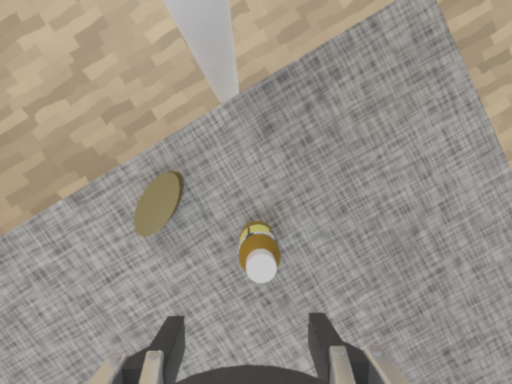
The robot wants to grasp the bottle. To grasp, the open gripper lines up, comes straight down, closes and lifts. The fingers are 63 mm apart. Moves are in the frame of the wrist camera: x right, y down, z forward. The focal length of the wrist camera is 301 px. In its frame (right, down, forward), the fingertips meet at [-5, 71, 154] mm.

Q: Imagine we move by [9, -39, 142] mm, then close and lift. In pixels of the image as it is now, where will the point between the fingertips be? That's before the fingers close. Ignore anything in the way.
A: [260, 224]

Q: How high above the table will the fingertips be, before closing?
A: 73 mm

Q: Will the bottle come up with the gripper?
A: No
